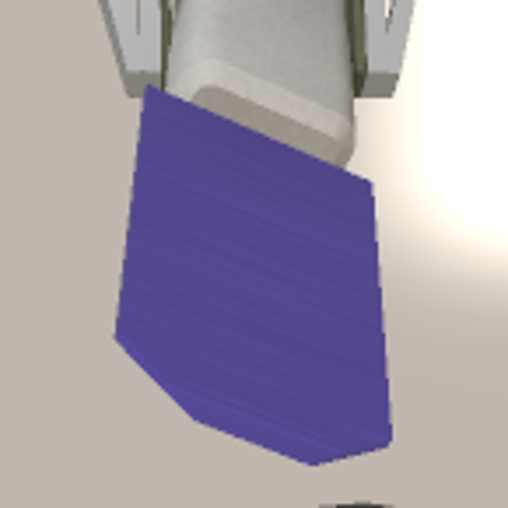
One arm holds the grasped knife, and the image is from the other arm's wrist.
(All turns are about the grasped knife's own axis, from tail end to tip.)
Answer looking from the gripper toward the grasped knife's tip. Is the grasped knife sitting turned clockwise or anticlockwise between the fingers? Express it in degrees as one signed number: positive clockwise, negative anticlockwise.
-23.1

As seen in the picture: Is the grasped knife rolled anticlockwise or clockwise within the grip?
Clockwise

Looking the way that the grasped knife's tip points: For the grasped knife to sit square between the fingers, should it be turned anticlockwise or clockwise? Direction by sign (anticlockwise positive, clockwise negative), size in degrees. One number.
-23.1

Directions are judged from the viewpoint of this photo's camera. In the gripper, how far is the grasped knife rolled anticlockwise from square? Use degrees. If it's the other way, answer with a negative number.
-23.1
